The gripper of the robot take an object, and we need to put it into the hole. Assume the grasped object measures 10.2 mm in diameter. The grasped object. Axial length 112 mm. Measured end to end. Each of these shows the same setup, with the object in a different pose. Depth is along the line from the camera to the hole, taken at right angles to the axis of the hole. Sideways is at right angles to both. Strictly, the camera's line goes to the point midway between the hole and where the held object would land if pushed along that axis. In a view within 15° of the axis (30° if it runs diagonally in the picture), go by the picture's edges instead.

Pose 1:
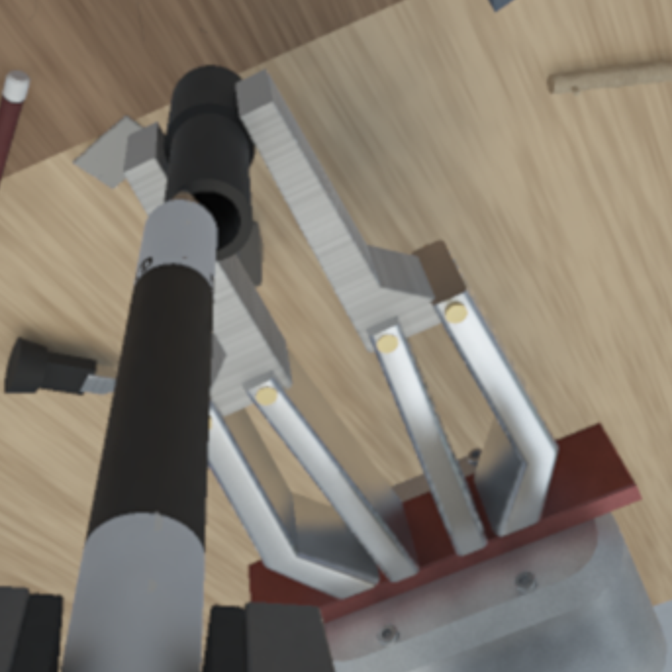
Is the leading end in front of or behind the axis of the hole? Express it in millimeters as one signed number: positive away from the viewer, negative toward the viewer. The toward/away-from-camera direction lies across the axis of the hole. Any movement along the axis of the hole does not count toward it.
-5
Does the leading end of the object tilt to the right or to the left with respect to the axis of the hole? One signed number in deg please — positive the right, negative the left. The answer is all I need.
0
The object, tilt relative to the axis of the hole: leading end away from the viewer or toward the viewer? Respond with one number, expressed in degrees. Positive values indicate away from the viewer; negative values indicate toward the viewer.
-2
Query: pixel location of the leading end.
(184, 192)
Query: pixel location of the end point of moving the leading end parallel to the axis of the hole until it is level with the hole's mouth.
(184, 192)
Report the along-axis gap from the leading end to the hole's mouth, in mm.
0 mm

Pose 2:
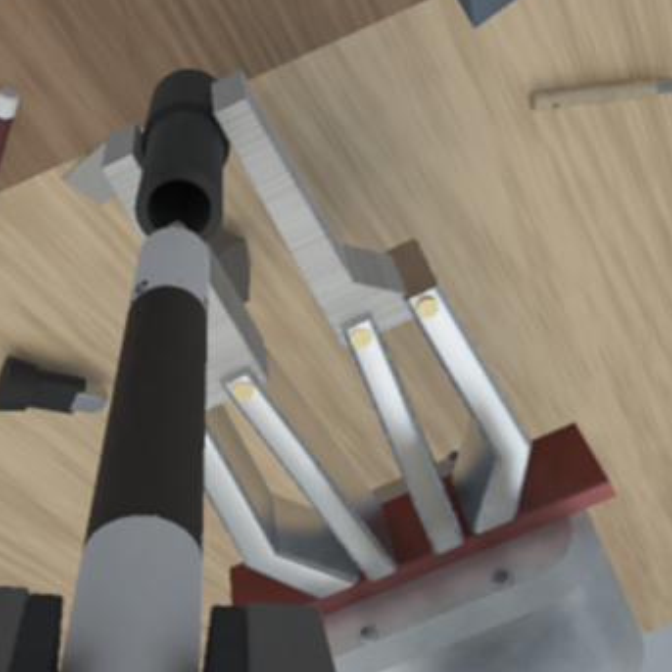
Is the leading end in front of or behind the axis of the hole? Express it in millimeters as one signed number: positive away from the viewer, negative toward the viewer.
0
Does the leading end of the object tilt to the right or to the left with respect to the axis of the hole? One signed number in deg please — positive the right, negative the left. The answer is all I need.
0
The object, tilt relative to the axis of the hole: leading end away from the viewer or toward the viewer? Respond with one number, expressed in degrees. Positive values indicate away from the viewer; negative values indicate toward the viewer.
0
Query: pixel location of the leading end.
(177, 223)
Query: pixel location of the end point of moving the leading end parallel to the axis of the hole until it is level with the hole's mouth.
(179, 209)
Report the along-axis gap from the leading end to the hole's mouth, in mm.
6 mm

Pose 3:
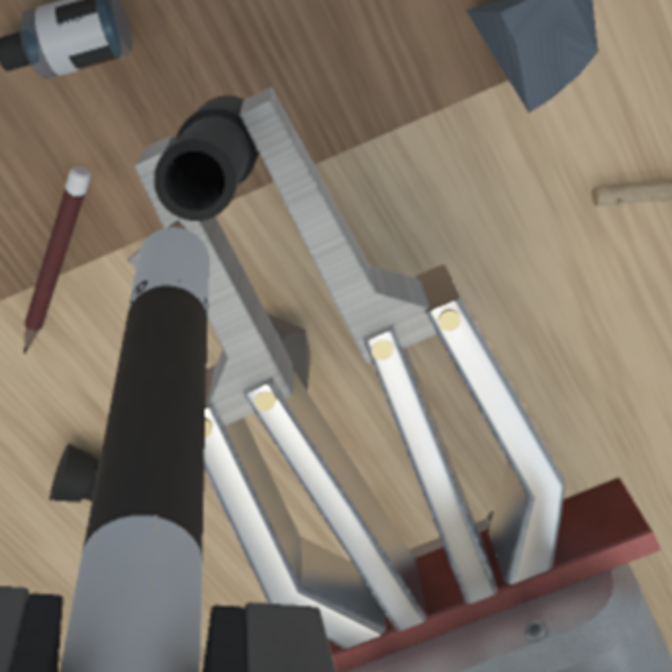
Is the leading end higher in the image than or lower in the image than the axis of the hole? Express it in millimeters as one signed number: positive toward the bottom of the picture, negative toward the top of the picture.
+4
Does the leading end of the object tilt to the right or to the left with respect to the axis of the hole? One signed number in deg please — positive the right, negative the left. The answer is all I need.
-6
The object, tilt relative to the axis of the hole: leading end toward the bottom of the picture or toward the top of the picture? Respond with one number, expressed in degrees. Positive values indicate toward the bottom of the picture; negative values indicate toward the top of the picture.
-10
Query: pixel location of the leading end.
(177, 223)
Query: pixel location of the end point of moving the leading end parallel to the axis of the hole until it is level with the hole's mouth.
(191, 201)
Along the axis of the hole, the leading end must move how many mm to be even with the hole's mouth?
Unclear from nearly end-on: roughly 13 to 31 mm. A look from the side would help.

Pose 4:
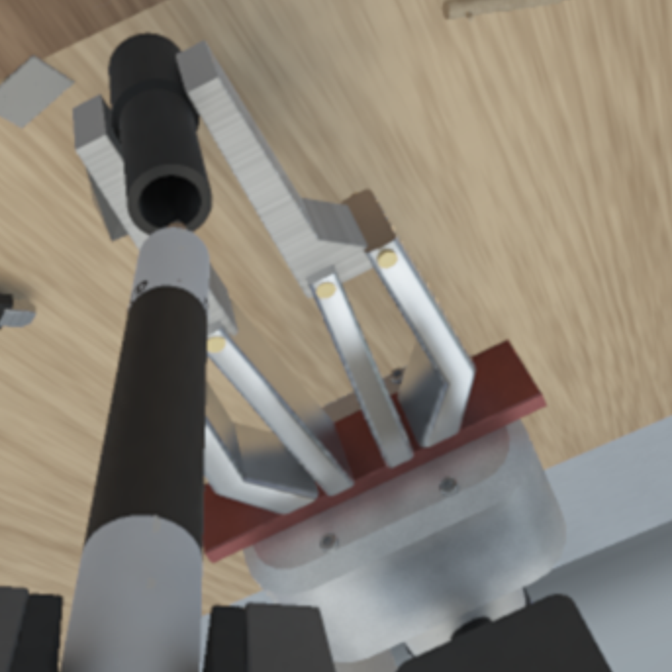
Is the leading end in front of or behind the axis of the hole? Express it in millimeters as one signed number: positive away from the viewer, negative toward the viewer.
-2
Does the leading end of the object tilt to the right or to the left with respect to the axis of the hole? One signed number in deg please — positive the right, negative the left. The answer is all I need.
+6
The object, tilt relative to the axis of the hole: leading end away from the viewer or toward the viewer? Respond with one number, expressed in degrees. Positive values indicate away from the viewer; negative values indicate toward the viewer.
+9
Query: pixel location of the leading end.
(177, 223)
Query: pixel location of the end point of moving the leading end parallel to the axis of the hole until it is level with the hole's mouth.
(172, 191)
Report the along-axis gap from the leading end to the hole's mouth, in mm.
10 mm

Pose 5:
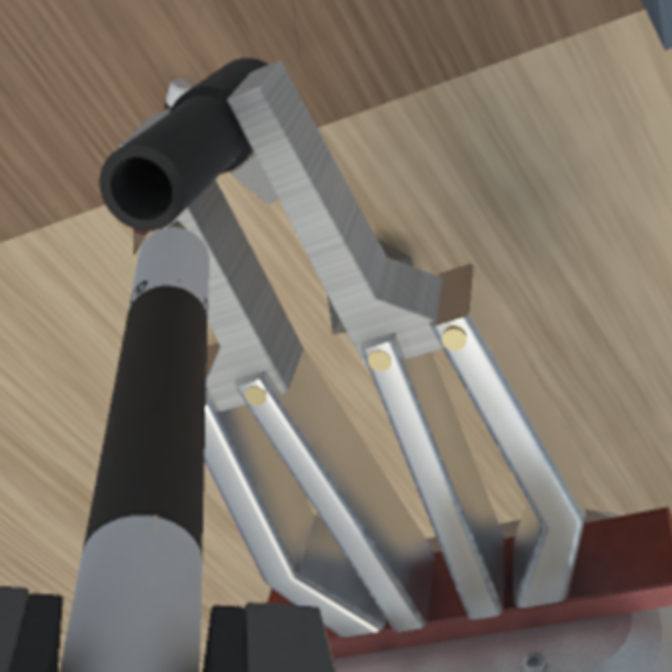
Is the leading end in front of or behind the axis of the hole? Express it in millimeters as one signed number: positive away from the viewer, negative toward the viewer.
-1
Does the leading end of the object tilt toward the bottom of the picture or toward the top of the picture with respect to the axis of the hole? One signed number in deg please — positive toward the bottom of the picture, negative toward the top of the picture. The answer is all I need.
-14
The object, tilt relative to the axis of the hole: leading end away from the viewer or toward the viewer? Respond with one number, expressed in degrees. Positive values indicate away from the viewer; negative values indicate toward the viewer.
+12
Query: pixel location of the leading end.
(177, 223)
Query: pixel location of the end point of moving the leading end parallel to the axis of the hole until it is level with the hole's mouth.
(179, 221)
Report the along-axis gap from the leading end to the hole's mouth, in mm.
1 mm
